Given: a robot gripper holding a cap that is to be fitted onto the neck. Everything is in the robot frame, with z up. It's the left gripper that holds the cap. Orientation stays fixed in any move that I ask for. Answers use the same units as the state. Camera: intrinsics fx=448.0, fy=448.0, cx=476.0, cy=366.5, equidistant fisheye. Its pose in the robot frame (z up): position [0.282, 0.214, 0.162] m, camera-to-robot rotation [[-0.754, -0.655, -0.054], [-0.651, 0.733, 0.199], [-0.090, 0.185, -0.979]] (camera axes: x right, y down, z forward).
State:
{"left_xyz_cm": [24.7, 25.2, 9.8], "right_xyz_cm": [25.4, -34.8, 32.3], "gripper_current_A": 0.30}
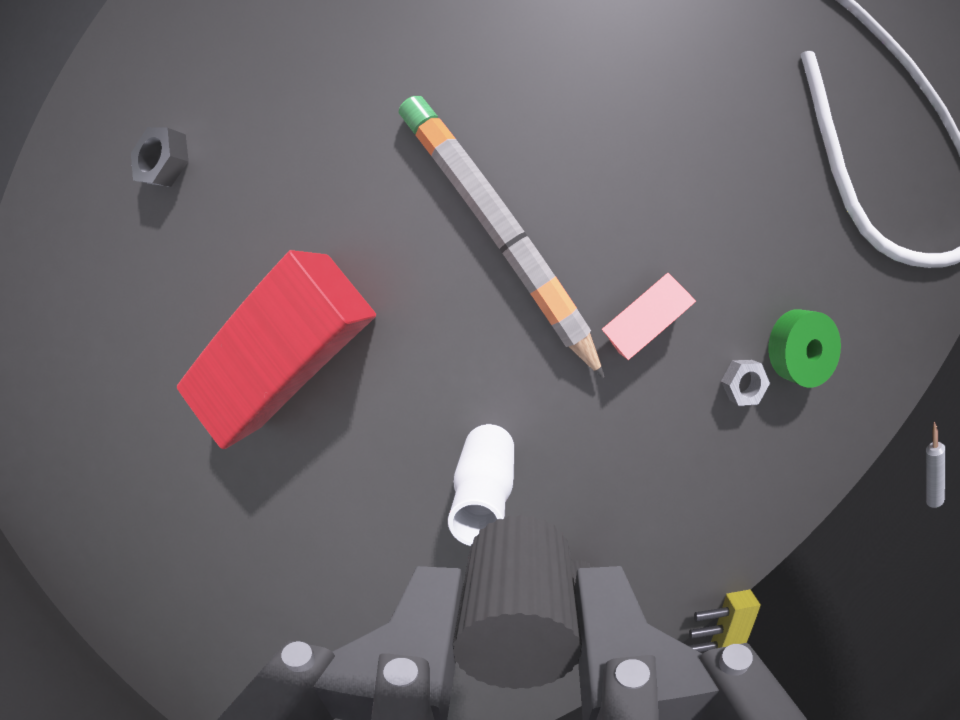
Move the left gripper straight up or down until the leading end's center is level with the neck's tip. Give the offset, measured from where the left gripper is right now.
[0.0, 0.0, -2.9]
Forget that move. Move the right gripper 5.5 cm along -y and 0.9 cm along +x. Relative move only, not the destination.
[0.9, -5.5, 0.0]
